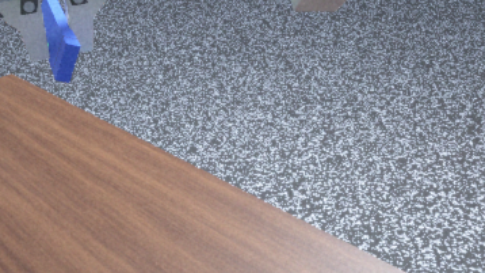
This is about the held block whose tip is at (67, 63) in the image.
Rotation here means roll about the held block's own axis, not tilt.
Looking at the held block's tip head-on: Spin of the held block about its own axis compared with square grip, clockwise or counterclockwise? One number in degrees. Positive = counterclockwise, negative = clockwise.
-25

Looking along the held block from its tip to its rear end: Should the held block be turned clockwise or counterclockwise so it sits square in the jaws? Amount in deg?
counterclockwise, 25°

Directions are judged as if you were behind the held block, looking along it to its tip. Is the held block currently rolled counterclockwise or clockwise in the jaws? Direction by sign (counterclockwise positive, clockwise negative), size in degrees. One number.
+25

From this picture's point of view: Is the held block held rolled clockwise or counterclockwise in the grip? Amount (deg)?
clockwise, 25°
